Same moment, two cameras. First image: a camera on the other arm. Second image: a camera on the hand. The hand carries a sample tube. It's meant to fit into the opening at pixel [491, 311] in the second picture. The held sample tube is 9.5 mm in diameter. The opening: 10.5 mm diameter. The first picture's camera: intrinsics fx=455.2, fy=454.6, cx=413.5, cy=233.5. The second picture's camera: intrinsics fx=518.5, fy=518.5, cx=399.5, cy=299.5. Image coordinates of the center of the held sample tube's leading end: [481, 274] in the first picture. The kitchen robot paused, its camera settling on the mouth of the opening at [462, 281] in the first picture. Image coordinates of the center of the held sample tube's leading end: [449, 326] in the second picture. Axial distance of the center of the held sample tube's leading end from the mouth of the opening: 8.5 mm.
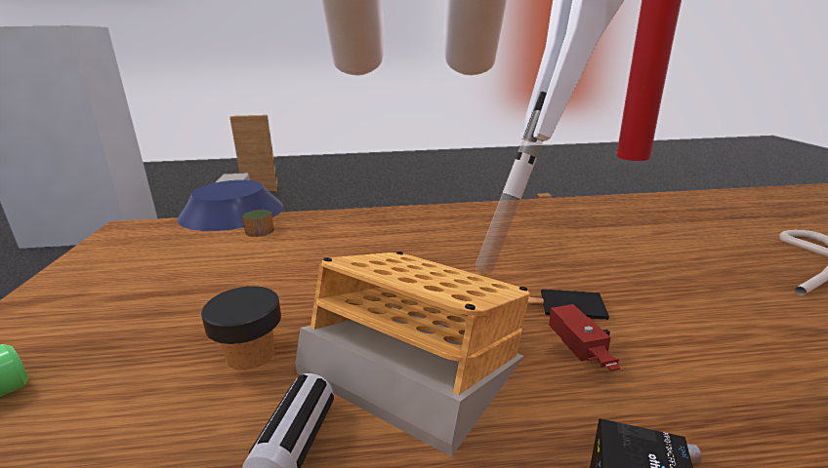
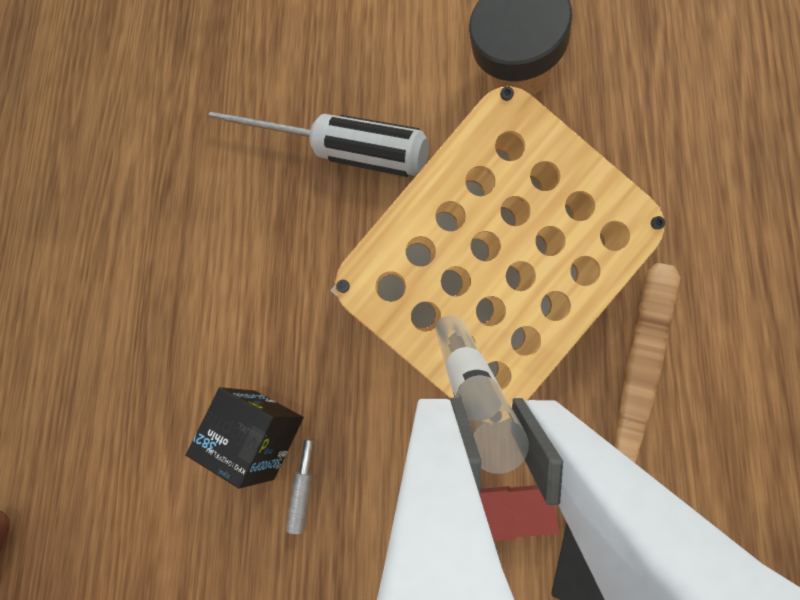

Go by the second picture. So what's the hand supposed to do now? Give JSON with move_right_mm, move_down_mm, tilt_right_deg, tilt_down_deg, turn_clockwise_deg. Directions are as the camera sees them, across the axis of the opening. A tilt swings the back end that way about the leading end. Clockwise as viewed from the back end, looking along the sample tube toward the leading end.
{"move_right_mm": 15.3, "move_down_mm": -4.7, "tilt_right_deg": 1, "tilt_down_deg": -10, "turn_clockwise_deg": 0}
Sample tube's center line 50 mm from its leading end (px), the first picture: [516, 183]
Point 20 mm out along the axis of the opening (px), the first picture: [469, 246]
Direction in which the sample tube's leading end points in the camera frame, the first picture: [-0.34, 0.93, 0.11]
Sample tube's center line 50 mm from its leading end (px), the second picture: [469, 375]
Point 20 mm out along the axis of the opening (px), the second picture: [503, 312]
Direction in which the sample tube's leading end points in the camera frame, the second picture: [0.00, -0.18, 0.98]
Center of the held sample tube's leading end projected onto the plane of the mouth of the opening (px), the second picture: [446, 325]
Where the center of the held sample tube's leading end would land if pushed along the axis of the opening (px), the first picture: [478, 290]
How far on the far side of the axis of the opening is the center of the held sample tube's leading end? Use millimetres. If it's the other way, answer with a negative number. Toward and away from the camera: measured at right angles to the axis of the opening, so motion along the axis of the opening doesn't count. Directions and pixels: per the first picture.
-13
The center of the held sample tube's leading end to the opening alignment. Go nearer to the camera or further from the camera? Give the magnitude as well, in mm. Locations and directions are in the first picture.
Further, 13 mm
